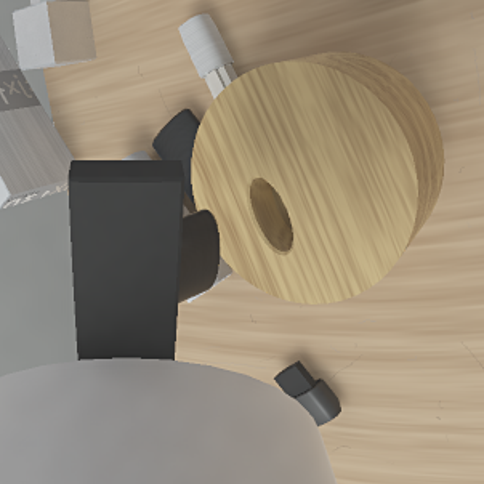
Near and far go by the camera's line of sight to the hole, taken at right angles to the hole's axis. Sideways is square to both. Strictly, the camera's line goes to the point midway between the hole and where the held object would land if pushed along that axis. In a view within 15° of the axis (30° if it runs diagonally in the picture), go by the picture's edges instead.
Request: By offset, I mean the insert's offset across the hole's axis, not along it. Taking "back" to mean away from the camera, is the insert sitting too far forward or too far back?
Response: too far forward
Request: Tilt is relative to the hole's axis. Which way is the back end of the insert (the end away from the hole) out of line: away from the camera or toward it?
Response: Away from the camera
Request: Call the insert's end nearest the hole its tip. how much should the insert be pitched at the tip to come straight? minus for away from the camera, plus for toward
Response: -15.5°
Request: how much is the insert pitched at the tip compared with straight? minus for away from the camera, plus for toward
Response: +15.5°
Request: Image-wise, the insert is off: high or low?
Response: High
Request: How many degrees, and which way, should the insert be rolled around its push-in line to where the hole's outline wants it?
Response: 37.3° counterclockwise.
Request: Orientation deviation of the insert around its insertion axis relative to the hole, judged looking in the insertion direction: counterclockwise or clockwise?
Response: clockwise
